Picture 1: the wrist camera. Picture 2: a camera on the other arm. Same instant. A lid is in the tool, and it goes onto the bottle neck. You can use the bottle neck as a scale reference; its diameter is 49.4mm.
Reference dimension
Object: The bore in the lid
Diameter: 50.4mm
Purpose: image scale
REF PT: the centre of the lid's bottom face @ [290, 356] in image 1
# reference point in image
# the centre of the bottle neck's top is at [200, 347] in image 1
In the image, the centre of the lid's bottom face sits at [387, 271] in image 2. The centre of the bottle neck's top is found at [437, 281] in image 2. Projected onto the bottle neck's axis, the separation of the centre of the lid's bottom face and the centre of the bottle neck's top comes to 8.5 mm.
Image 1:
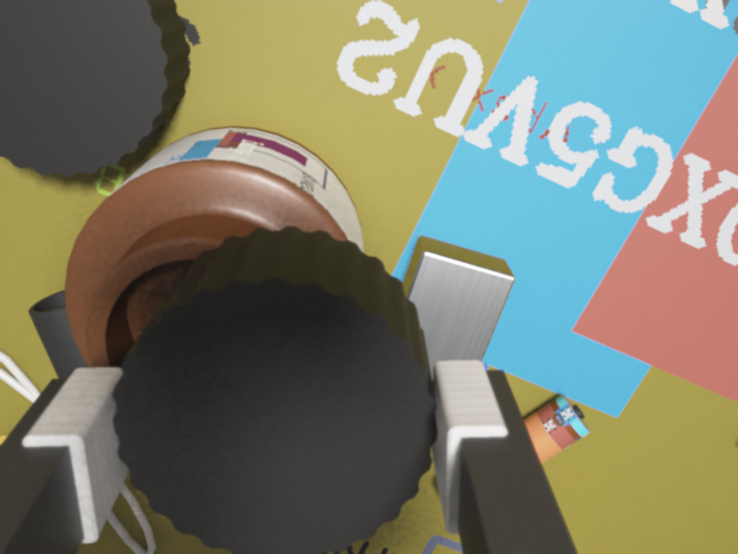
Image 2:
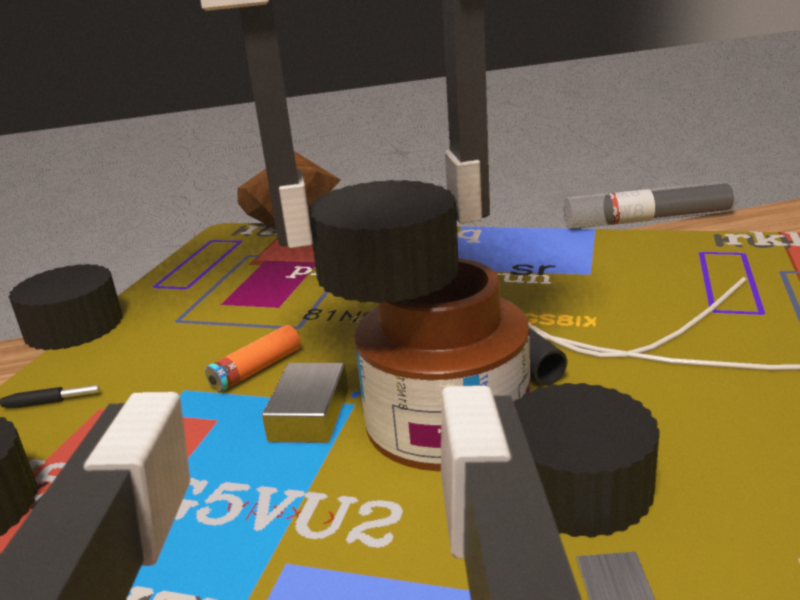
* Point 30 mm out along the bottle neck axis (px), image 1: [169, 422]
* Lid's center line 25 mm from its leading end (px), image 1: [277, 420]
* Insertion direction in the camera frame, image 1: [-0.02, -0.35, 0.94]
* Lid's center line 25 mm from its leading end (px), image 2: [382, 210]
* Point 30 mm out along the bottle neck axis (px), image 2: [432, 210]
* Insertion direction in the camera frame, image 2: [0.08, 0.89, 0.44]
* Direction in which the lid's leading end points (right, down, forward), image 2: [0.07, 0.89, 0.44]
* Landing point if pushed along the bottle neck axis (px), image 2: [389, 290]
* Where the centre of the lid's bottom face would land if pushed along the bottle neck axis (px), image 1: [292, 338]
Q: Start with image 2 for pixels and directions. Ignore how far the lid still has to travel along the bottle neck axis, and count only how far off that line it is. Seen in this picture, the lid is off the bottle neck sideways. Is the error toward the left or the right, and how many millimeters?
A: Toward the left, 19.4 mm
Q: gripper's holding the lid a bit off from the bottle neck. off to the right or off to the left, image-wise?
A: to the left
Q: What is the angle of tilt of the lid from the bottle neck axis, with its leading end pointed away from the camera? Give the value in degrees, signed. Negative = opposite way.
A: 0
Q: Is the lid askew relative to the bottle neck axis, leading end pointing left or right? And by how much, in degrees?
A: Left, 1°
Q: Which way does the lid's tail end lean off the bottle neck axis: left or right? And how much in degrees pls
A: Right, 1°
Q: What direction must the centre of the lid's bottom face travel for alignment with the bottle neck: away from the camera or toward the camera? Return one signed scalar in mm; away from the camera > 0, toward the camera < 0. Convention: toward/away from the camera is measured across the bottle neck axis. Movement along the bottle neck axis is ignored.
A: 5.0
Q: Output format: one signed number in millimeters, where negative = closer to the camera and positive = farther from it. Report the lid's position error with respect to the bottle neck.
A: -5.0
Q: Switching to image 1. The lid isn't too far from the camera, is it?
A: No, it isn't.
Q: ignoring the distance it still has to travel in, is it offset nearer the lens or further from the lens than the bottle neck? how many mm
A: nearer the lens, 8.0 mm
